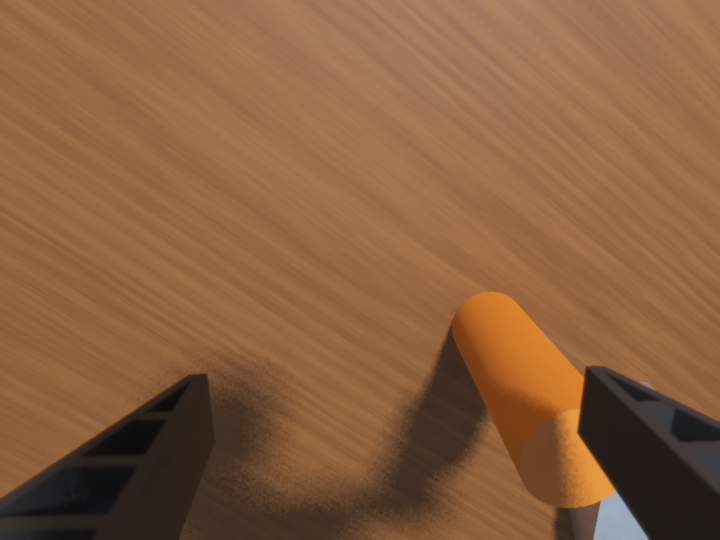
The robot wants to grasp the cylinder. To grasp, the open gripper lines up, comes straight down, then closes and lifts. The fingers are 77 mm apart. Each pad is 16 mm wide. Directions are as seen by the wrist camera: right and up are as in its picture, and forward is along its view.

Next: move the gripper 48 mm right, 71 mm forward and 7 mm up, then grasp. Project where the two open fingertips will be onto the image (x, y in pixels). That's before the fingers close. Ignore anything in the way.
[409, 334] and [630, 329]

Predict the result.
It's held firmly, and lifts cleanly.

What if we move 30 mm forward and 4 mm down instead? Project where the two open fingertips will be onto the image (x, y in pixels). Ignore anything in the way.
[244, 392] and [532, 386]

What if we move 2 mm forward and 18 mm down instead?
[213, 494] and [578, 484]

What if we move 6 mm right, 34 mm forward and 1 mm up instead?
[269, 369] and [549, 364]
